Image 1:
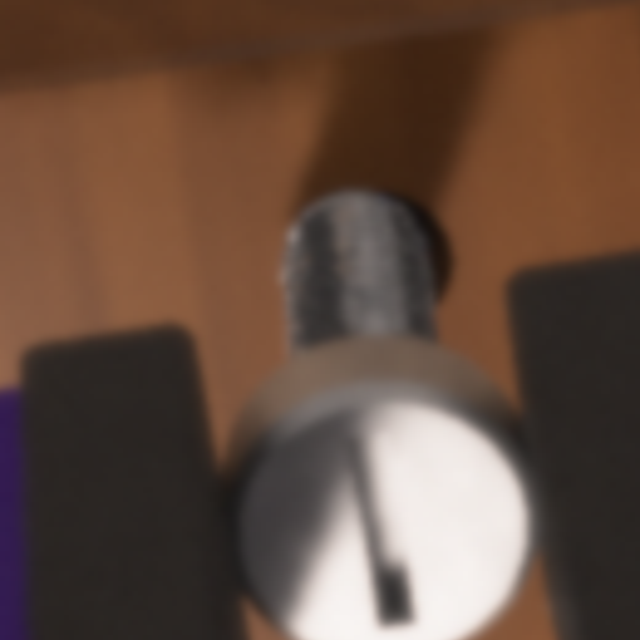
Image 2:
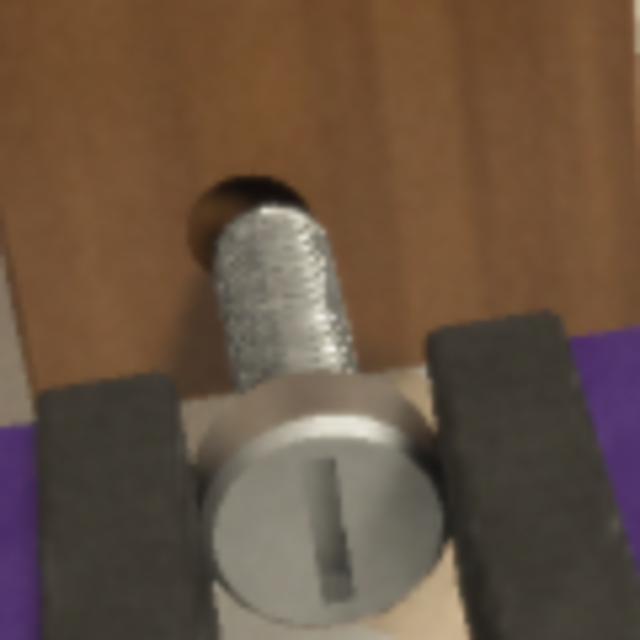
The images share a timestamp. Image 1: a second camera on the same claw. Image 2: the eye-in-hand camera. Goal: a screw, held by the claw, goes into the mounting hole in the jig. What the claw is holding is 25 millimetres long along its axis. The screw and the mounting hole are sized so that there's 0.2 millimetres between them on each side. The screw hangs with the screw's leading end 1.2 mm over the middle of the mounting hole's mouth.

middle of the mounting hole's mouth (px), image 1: (376, 264)
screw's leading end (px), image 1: (354, 256)
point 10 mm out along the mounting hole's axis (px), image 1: (393, 358)
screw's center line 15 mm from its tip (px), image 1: (370, 414)
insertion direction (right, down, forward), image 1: [-0.12, -0.43, 0.90]
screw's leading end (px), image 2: (271, 255)
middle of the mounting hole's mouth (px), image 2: (249, 230)
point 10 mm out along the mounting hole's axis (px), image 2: (265, 338)
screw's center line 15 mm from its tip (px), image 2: (304, 414)
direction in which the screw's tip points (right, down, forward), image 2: [-0.16, -0.57, 0.81]
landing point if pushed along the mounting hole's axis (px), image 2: (269, 243)
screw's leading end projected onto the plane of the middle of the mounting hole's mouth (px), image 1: (352, 246)
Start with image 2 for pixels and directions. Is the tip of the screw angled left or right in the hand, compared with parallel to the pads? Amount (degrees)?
1° left
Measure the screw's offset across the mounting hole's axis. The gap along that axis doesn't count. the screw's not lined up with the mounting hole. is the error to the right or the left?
to the right
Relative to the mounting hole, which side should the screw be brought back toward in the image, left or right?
Left
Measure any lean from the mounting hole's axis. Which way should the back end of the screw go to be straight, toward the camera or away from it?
Away from the camera, by 2°.
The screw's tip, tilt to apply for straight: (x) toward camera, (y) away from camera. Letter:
x
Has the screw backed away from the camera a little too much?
Yes
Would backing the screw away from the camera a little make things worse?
Yes
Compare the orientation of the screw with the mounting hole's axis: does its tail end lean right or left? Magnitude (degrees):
1° right
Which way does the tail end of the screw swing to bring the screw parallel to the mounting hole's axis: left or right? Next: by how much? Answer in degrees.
1° left
